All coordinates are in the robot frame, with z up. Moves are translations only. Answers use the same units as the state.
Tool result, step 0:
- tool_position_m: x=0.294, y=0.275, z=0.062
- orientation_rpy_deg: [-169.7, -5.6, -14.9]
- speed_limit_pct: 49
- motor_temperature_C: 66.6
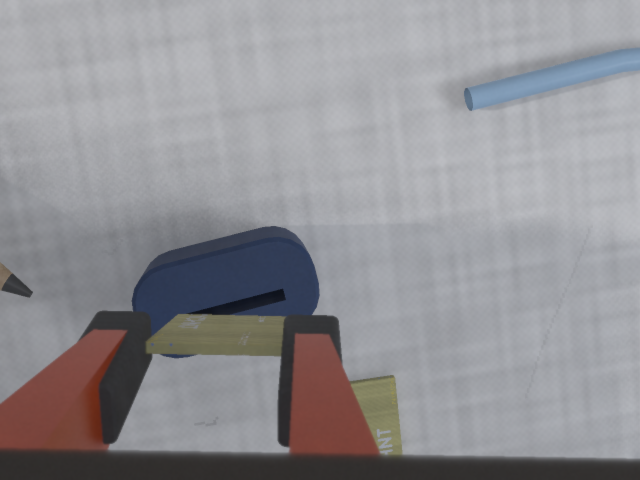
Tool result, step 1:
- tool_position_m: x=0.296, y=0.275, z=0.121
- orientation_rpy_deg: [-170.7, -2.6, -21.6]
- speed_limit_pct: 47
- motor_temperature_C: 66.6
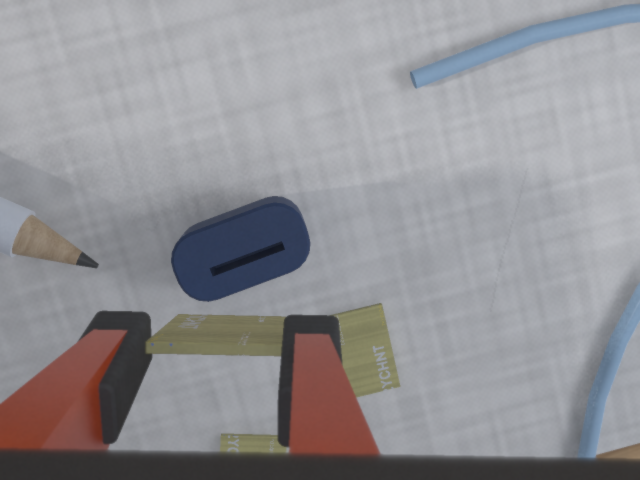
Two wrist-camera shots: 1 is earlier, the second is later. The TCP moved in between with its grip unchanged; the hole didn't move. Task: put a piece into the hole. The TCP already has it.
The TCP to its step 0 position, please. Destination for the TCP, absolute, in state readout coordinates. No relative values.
x=0.294, y=0.275, z=0.062

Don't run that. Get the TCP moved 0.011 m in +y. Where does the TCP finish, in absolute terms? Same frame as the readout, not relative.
x=0.296, y=0.286, z=0.121
